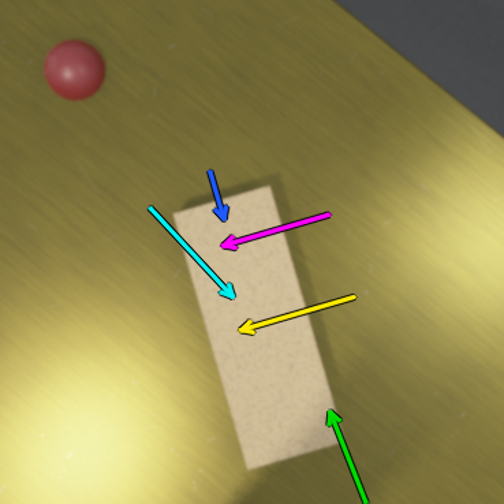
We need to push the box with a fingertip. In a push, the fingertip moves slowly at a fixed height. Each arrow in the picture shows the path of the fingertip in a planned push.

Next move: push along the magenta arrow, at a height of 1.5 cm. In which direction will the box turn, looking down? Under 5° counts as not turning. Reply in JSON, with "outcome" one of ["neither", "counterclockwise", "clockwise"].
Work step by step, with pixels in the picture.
The push goes from [328, 214] to [223, 245].
In the picture, it goes mostly left.
The center of mass is at [258, 324].
The push's line passes above the center of mass.
Pushing left, above the center of mass, turns it counterclockwise.
Answer: {"outcome": "counterclockwise"}
